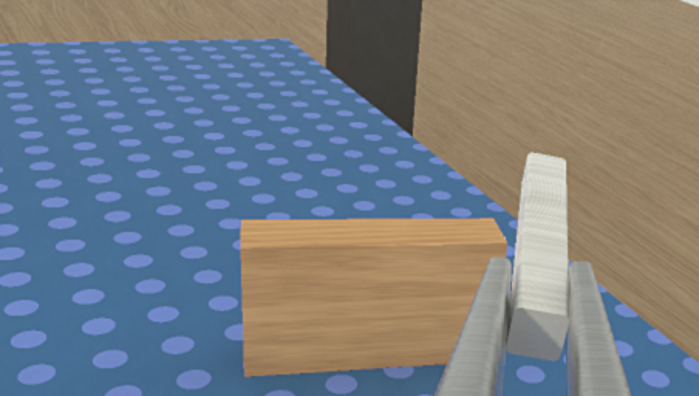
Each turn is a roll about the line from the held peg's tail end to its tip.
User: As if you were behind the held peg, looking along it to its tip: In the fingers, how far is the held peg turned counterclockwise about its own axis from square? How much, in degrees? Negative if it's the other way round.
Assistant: -9

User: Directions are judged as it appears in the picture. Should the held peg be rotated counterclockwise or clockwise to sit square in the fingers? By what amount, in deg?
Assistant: counterclockwise, 9 degrees
